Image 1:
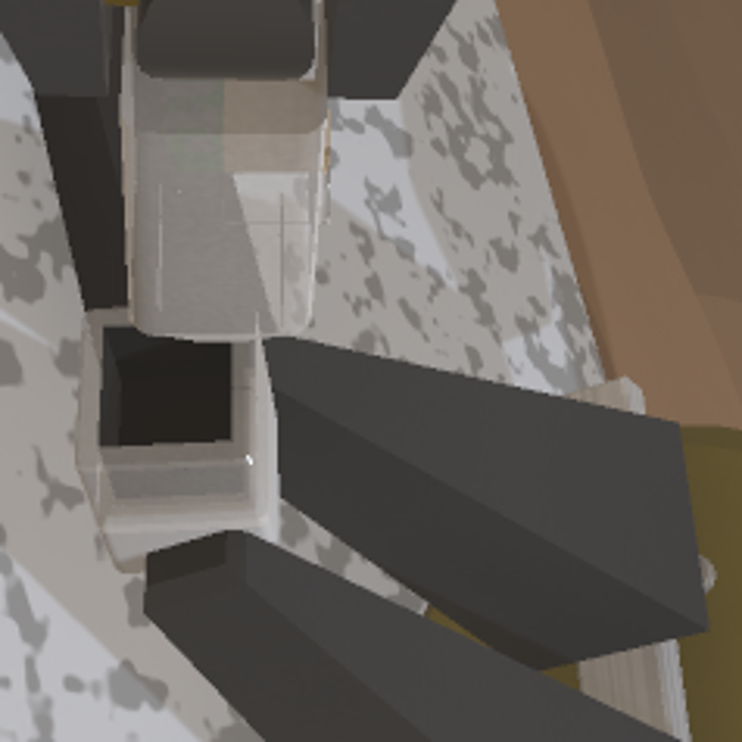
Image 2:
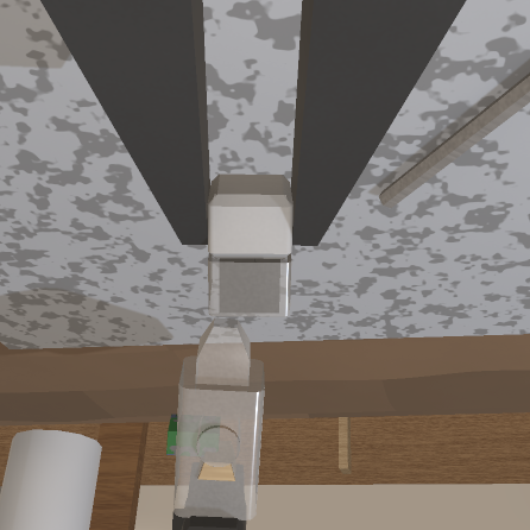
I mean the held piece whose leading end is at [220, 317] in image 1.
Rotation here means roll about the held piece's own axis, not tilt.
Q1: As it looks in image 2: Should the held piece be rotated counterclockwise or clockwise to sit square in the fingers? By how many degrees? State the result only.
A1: 0.0 degrees
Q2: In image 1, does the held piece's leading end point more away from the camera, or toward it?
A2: Away
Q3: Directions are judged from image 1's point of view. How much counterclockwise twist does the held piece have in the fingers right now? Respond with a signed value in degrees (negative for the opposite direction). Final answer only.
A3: 0.0
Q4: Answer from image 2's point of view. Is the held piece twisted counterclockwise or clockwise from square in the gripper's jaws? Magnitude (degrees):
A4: 0.0 degrees
